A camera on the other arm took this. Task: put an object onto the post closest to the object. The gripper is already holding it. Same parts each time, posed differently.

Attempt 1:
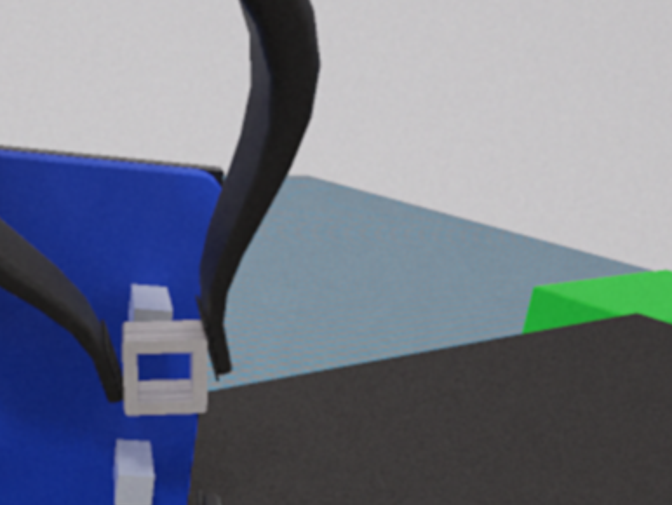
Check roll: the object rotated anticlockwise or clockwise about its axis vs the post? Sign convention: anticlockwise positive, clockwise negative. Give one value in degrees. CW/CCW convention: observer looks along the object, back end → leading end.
+7.0
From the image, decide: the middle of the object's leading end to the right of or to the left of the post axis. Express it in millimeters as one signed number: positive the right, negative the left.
+1.5

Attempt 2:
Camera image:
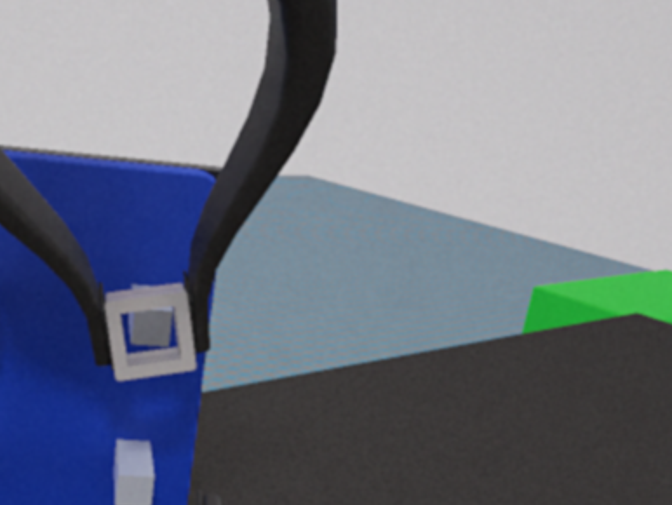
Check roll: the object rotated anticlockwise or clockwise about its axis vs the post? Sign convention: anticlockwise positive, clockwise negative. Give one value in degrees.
+12.7
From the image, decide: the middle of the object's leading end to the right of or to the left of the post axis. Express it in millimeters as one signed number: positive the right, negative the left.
-0.7

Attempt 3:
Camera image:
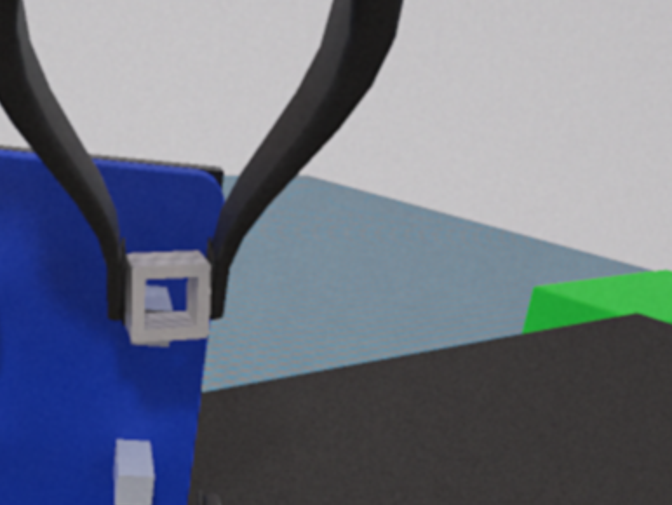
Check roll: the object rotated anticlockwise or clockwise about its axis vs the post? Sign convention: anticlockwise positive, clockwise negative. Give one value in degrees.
+5.2
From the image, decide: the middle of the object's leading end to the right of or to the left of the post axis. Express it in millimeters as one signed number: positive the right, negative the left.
+4.5

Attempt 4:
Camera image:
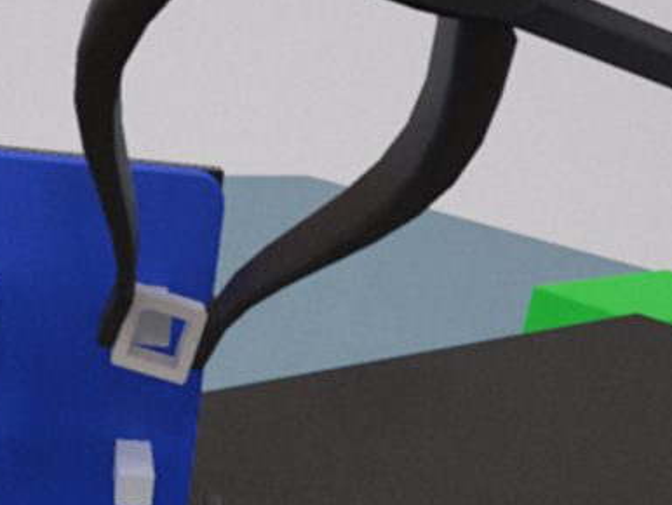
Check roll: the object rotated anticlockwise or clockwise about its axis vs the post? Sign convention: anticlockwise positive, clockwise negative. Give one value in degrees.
-12.2
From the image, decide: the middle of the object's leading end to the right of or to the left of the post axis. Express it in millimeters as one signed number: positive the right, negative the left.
+1.6

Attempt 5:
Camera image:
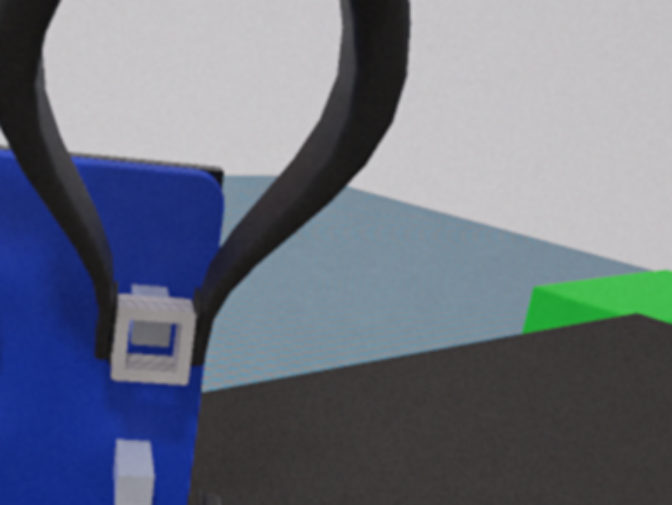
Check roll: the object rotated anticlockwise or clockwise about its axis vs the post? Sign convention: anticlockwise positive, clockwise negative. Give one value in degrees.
0.0
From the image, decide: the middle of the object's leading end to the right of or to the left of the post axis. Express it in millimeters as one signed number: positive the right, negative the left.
-0.4

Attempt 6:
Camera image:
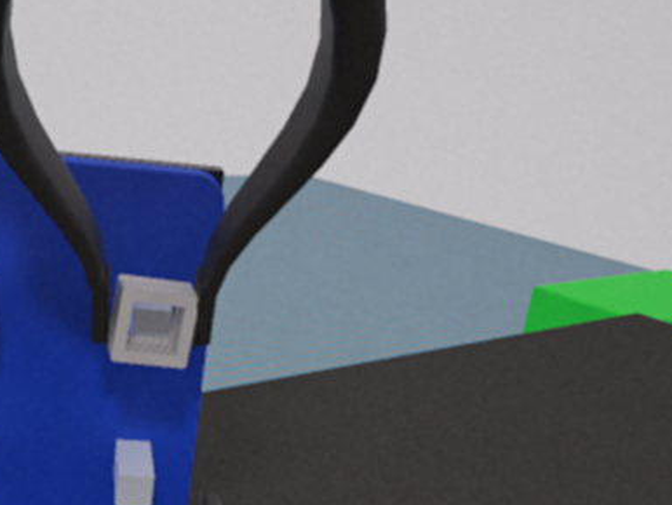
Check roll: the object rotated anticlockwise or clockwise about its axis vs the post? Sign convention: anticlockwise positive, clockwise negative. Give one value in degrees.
-4.3
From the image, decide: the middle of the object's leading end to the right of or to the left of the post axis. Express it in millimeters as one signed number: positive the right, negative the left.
-0.1

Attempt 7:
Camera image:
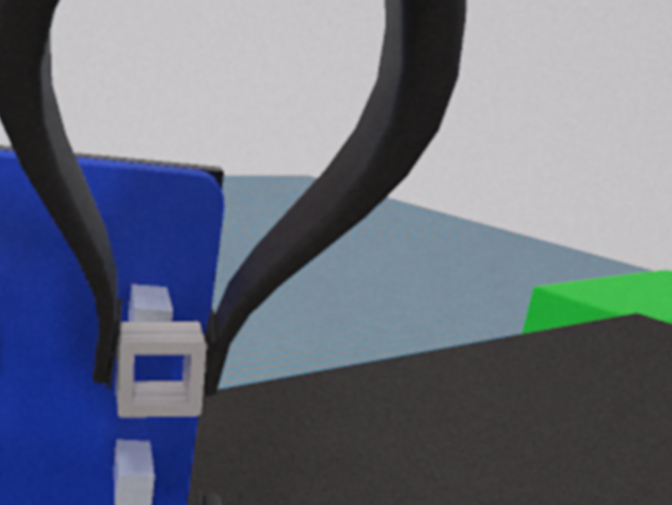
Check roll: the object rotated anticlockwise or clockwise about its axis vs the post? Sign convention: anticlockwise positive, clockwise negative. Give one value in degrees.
+3.8
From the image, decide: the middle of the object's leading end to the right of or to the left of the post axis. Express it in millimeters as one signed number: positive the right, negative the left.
0.0

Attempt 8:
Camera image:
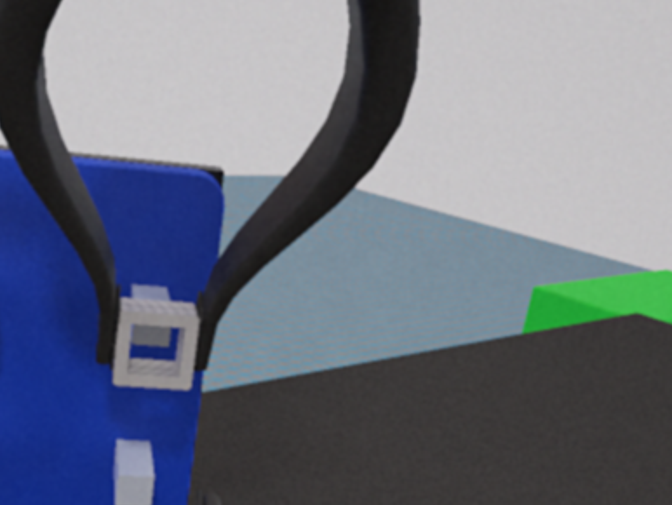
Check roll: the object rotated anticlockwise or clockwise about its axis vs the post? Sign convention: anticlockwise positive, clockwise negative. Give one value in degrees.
0.0
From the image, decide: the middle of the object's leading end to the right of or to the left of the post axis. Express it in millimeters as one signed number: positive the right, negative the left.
0.0
